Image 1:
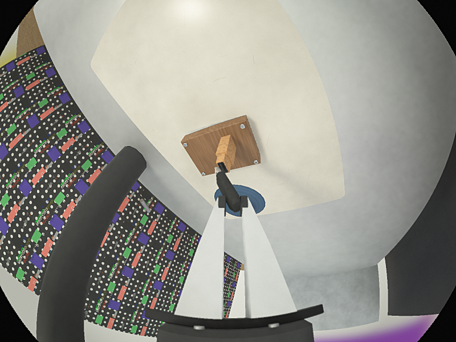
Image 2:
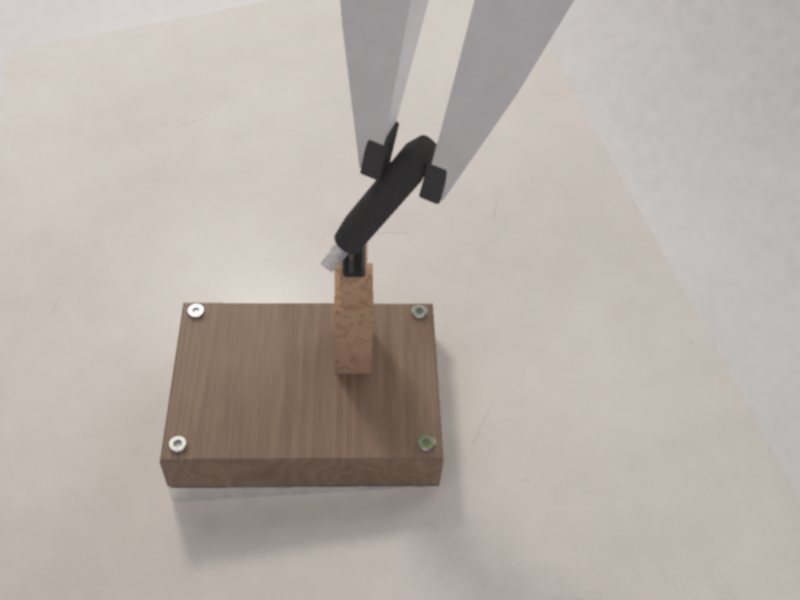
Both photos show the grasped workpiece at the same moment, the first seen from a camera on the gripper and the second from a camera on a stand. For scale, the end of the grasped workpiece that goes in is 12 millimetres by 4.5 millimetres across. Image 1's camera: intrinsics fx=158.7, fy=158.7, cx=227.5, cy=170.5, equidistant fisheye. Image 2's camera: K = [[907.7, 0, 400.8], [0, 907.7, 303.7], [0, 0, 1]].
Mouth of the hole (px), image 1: [222, 167]
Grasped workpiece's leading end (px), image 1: [217, 171]
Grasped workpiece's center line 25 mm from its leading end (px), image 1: [225, 186]
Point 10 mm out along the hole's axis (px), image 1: [221, 174]
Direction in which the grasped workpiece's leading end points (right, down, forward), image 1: [-0.34, -0.51, 0.79]
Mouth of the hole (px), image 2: [354, 259]
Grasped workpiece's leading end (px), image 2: [332, 257]
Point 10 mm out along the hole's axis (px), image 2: [354, 238]
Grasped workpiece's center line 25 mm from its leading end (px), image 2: [373, 209]
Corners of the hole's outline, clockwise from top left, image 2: [345, 244], [362, 244], [362, 275], [345, 275]
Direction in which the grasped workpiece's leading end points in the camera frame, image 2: [-0.52, 0.51, 0.68]
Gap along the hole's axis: 3 mm
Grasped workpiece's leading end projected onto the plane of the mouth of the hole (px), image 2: [332, 263]
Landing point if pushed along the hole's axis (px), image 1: [217, 170]
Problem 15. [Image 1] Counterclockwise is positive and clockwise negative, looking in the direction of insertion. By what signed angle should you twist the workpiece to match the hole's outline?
+22°
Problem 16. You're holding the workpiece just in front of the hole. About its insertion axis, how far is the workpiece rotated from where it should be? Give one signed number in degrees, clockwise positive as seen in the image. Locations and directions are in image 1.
+22°
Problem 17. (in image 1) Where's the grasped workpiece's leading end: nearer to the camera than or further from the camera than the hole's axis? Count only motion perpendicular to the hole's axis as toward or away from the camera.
Further
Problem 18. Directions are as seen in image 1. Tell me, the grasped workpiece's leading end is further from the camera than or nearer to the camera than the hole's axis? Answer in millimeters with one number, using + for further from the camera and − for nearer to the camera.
5
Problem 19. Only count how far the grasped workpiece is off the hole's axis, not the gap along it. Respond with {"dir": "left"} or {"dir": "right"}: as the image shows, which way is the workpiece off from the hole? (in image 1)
{"dir": "left"}
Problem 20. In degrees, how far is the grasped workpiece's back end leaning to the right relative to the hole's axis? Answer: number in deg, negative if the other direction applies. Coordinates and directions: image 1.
24
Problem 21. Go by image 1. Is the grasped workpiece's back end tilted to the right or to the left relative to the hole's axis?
Right
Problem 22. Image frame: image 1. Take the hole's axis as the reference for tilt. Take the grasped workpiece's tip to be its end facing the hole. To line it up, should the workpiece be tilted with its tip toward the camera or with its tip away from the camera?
Tilt it 16° with its tip toward the camera.
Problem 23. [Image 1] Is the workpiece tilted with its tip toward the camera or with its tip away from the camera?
It's tilted 16° with its tip away from the camera.
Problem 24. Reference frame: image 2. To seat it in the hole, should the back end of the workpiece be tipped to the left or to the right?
left
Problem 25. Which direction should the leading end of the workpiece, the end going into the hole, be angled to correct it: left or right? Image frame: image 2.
right
